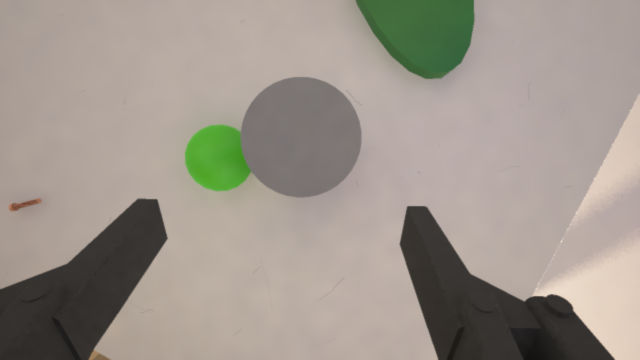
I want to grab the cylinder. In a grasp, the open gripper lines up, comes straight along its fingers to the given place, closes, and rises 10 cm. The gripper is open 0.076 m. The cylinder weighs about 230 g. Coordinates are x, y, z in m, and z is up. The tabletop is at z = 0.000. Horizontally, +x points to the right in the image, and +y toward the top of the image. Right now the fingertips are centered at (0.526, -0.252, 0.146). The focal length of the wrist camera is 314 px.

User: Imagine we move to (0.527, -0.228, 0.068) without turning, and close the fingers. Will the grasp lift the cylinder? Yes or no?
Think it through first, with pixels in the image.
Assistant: Open fingertips: (232, 160) and (365, 164)
Their height above the table: 0.068 m
Way in: clear.
The fingers overlap it by 0.024 m from their tips.
Width at the pads: 0.060 m
Once gripped, the pads press on it about 10° from head-on.
Weight: about 230 g
Center of mass: (304, 146)
The pads can hold that.
Answer: Yes

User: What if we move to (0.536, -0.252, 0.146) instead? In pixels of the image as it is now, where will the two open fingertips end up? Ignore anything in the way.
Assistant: (194, 219) and (434, 226)

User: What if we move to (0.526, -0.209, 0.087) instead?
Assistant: (220, 121) and (370, 125)

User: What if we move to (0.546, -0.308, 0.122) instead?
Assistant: (243, 355) and (437, 359)

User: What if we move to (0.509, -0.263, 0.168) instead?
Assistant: (48, 271) and (358, 279)

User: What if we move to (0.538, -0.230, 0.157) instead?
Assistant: (186, 145) and (453, 153)

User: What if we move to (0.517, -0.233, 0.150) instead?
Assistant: (128, 157) and (375, 164)

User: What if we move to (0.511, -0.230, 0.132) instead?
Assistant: (139, 152) and (349, 158)
